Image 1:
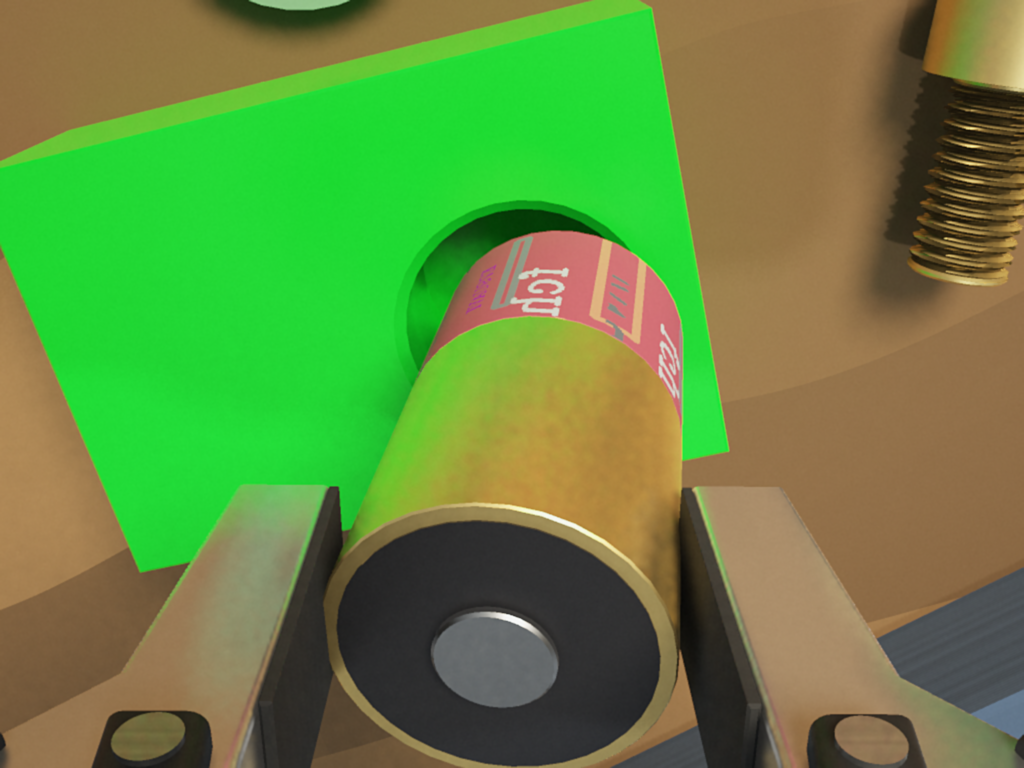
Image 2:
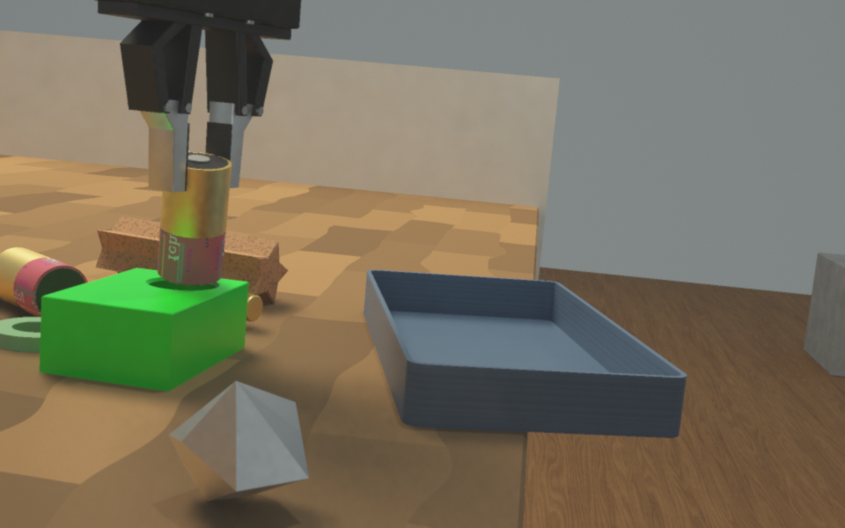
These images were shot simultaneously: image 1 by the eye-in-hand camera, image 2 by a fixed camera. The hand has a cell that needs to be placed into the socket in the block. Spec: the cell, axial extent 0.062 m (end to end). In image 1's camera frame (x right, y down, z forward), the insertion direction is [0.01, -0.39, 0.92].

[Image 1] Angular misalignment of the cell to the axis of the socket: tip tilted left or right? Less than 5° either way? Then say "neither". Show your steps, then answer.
Tip at [562, 340]
50 mm back along its center line: [512, 574]
If it were straight, that would be at [585, 523]
The difference has a component of 76.8 px left
At about 10.22 px/mm, that's 76.8 / 10.22 = 7.5 mm
Its rear end leans asin(7.5 / 50) = 9° that way, so its tip points right
Answer: Right
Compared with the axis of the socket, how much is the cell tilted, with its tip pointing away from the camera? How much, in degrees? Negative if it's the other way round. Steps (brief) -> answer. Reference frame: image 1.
If it were straight, the cell would be seen about 21° from end-on
It's seen about 28° from end-on
Its rear end leans 28 - 21 = 7° away from the camera, so its tip points towards the camera
Answer: -7
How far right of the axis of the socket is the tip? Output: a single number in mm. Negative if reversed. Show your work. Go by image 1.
Tip at [562, 340], socket at [524, 329]
Gap along the axis ≈ 4.3 mm
Pushed straight in, it lands at [561, 330]
Its miss has a component of 36.7 px right
Scale that way ≈ 7.01 px/mm
Offset = 36.7 / 7.01 = 5.2 mm
Answer: 5.2
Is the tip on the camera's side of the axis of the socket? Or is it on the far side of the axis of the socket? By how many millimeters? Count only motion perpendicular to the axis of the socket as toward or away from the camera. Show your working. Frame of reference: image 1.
Image 1: tip at [562, 340], socket at [524, 329]
Image 2: tip at [189, 274], socket at [182, 283]
Let g be the gap along the axis, d the offset away from image 1's camera, and s the offset to the right in image 1
s ≈ 5.2 mm
In image 1 it looks 1.8 mm out along the axis: 0.34 g + 0.94 d - 0.05 s = 1.8
In image 2 it looks 5.0 mm out along the axis: 0.98 g - 0.1 d + 0.16 s = 5.0
Solving: g = 4.3 mm, d = 0.6 mm
Answer: 0.6 mm to the far side
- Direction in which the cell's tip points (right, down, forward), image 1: [0.15, -0.50, 0.86]
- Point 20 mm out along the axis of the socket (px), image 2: [184, 245]
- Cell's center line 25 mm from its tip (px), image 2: [193, 228]
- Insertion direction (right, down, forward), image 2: [-0.09, 0.98, 0.16]
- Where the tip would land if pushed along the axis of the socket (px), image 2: [189, 282]
